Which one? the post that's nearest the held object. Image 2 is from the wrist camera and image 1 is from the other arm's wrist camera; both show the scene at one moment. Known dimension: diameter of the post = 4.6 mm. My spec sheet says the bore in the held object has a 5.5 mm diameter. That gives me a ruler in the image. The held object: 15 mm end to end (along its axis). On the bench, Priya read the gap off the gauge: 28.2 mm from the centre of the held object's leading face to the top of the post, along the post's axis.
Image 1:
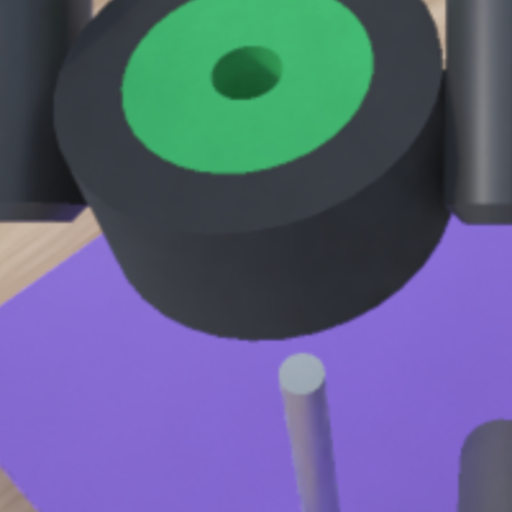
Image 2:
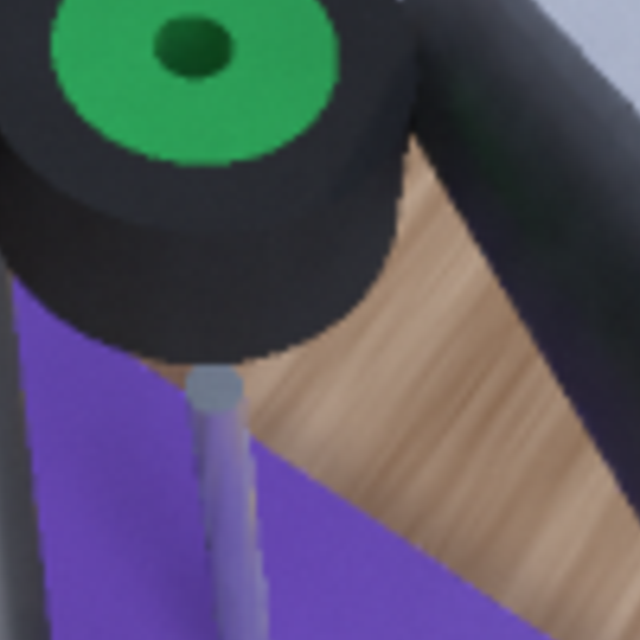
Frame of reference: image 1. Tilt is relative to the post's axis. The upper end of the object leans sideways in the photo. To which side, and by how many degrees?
Left, 6°
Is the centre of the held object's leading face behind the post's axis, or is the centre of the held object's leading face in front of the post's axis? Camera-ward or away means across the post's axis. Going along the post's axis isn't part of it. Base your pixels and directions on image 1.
Behind
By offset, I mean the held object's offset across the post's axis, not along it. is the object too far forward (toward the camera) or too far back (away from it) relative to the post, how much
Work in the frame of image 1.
too far back, 2 mm
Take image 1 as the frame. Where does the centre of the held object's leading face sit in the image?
(283, 193)
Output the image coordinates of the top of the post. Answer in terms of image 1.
(301, 373)
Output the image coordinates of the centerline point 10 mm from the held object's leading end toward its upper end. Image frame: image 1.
(260, 116)
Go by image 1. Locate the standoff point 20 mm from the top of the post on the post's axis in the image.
(286, 263)
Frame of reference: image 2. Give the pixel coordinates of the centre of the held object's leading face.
(187, 186)
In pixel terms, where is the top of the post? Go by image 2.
(214, 387)
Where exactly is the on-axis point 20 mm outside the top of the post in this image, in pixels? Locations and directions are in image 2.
(196, 236)
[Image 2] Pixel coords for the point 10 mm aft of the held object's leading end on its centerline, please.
(191, 96)
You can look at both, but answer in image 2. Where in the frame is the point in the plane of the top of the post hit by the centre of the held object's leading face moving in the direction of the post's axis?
(214, 406)
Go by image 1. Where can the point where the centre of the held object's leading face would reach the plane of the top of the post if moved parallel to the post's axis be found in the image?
(305, 359)
